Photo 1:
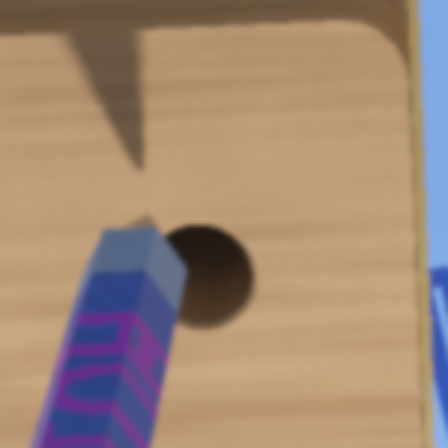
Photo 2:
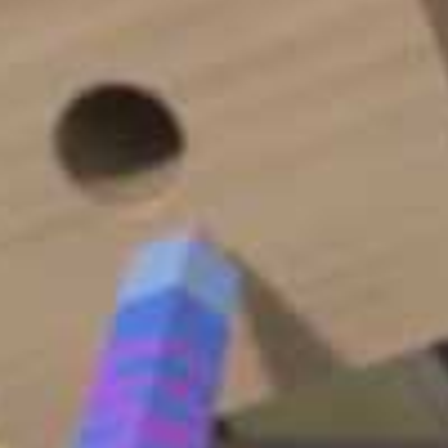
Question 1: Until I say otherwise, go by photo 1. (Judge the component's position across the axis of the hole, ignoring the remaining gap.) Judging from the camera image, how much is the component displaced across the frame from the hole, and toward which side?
6.3 mm toward the left

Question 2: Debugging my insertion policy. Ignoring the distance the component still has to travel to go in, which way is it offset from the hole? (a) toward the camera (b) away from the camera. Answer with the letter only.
a
